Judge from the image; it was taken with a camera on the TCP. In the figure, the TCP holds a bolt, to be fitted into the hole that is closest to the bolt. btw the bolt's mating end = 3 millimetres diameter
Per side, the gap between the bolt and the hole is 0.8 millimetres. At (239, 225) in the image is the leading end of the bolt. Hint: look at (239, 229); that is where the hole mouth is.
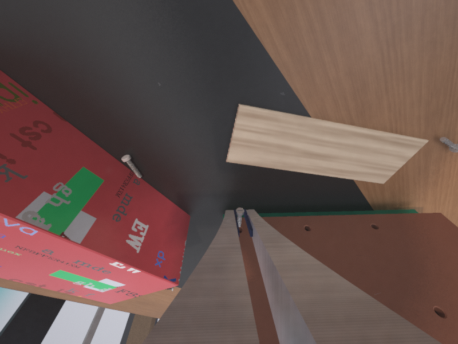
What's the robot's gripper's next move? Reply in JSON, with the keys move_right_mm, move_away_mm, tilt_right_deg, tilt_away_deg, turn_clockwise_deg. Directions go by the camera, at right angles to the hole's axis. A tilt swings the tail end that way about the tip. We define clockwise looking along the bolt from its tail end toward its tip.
{"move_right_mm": 0.6, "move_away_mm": -0.3, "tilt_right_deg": 0, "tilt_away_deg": 0, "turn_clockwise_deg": 0}
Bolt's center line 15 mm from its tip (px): (239, 213)
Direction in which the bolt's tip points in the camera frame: [0.00, 0.77, 0.64]
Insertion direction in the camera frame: [0.00, 0.77, 0.64]
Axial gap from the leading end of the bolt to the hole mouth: 5.4 mm
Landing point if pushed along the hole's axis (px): (238, 229)
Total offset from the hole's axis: 0.7 mm
